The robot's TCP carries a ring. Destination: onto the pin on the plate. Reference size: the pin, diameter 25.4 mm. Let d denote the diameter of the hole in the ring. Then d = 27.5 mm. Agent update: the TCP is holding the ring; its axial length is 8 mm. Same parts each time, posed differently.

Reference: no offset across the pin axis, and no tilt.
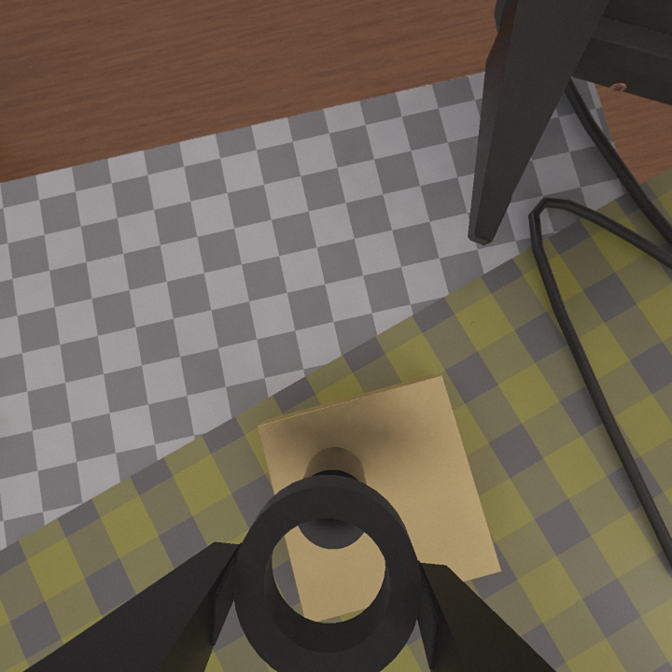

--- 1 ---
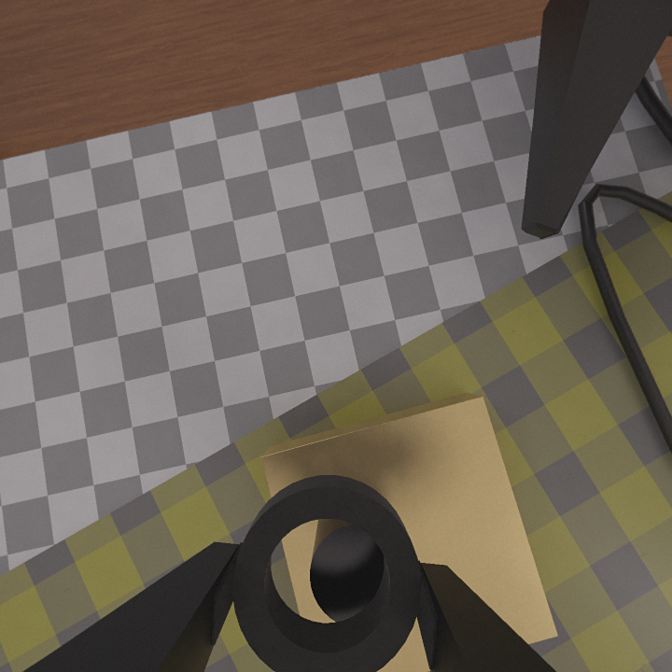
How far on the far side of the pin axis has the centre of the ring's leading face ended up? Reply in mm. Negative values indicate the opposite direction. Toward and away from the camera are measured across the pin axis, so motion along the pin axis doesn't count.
-7
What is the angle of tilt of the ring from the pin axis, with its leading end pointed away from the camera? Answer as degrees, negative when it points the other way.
-0.2
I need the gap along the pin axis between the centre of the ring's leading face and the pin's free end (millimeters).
6

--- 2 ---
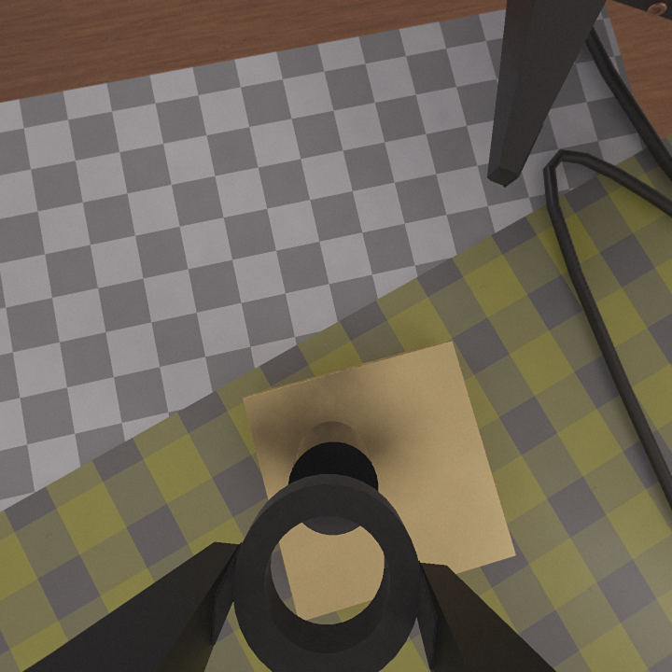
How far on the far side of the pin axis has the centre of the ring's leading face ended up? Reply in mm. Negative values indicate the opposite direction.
13
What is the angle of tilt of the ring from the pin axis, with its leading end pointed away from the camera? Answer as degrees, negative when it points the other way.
2.8
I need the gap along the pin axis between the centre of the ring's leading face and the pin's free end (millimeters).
11

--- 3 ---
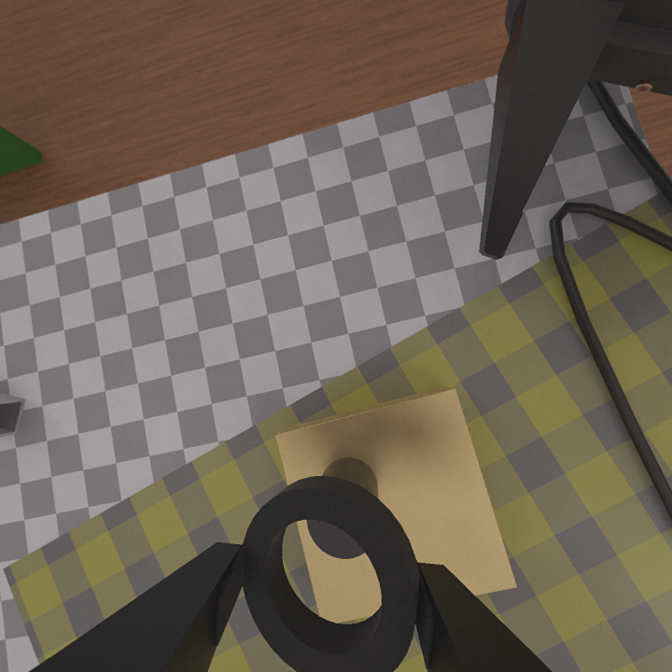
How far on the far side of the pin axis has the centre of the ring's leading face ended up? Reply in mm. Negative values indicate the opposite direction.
-6
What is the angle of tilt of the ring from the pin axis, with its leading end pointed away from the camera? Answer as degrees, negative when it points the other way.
-4.3
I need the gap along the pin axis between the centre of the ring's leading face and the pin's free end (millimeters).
34

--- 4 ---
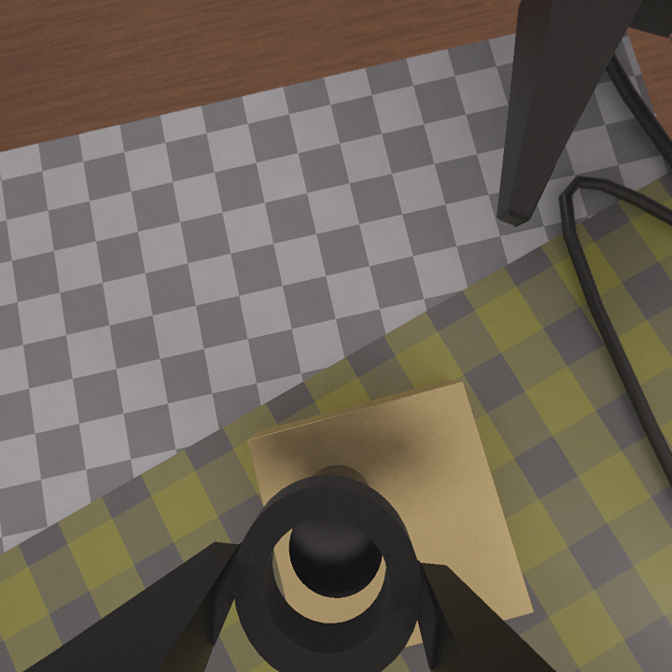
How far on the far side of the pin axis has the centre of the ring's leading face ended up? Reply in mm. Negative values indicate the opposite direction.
-1
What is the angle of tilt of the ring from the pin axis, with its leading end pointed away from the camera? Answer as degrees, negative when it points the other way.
-0.1
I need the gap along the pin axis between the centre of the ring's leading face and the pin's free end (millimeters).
9

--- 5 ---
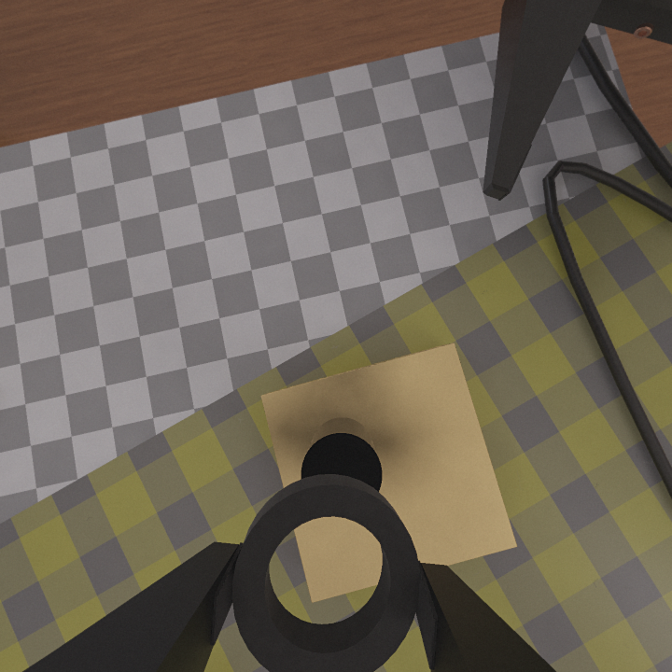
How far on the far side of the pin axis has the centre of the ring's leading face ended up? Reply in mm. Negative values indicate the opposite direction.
14
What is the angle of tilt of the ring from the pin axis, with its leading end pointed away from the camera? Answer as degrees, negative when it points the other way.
1.7
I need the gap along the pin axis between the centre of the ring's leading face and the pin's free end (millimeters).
21

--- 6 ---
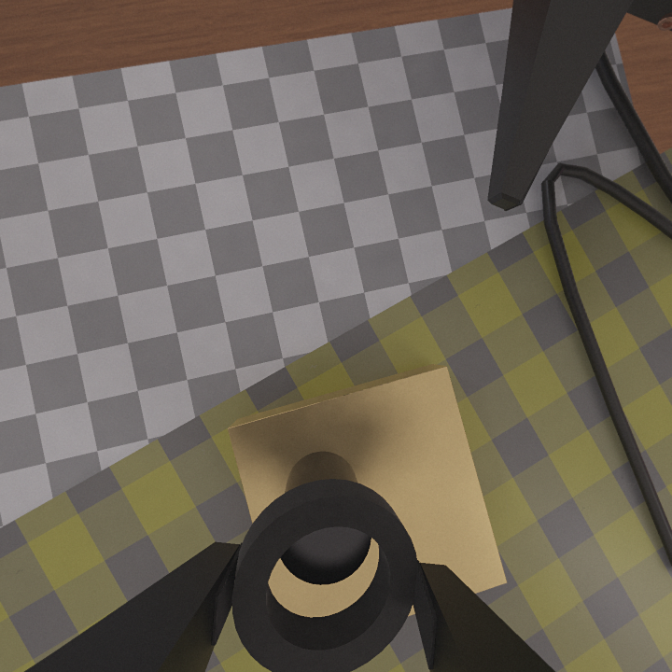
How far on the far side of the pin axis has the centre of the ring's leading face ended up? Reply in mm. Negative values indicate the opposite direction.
2
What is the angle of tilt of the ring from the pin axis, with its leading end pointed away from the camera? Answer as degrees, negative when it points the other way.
-5.0
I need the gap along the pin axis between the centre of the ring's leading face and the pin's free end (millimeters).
7

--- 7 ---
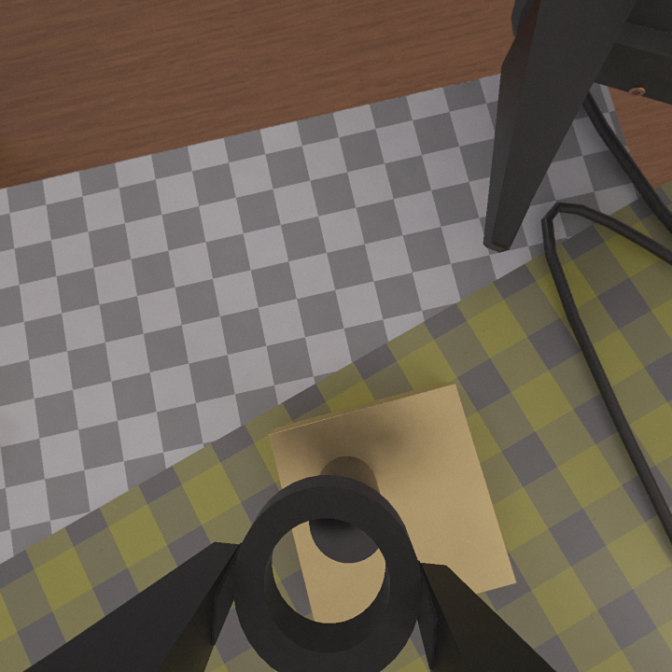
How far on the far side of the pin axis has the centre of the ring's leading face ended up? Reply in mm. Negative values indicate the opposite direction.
-3
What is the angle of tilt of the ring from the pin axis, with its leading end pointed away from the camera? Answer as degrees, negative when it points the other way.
0.0
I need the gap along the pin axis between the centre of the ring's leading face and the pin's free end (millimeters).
27
